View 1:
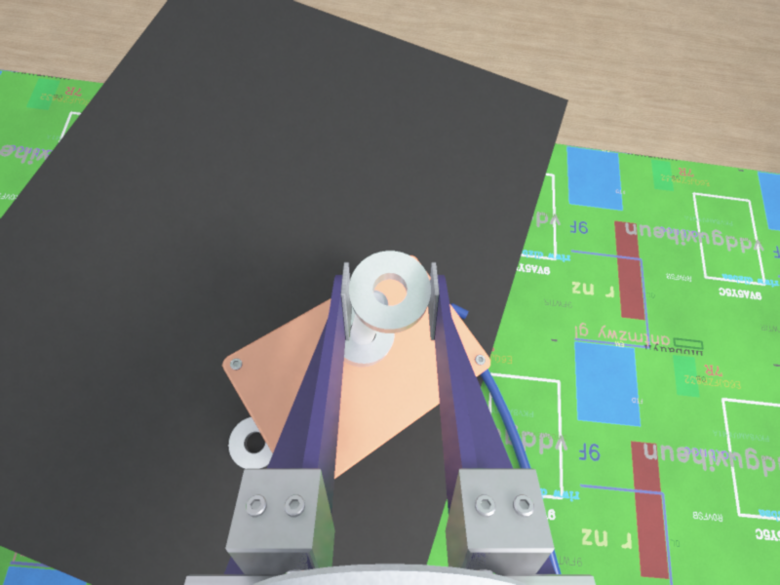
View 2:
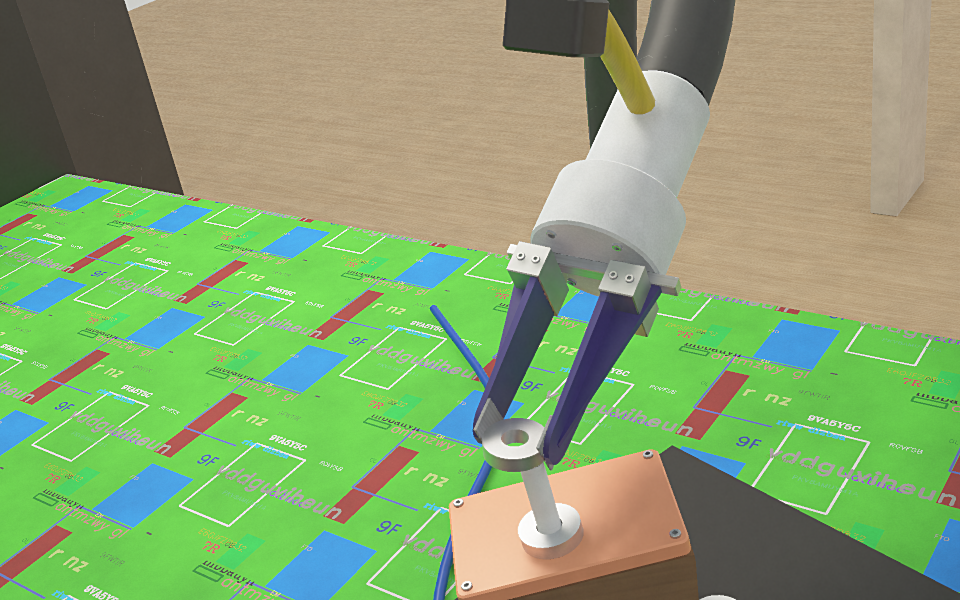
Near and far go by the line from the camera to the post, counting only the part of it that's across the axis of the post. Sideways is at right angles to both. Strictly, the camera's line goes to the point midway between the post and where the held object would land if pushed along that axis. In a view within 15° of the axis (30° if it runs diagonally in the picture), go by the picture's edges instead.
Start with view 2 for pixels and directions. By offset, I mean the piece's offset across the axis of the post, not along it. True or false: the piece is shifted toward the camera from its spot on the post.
False

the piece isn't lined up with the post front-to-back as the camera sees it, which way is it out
back, away from the camera

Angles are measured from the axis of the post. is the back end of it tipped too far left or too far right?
right

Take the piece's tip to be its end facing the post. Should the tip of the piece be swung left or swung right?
It should be swung right.

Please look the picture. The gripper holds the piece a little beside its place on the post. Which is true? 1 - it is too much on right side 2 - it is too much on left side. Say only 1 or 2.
2

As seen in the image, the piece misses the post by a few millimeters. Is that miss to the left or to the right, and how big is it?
To the left, 4.9 mm

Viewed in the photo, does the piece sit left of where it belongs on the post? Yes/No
Yes

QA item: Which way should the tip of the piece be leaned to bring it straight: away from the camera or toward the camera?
The tip should be leaned 2.2° toward the camera.
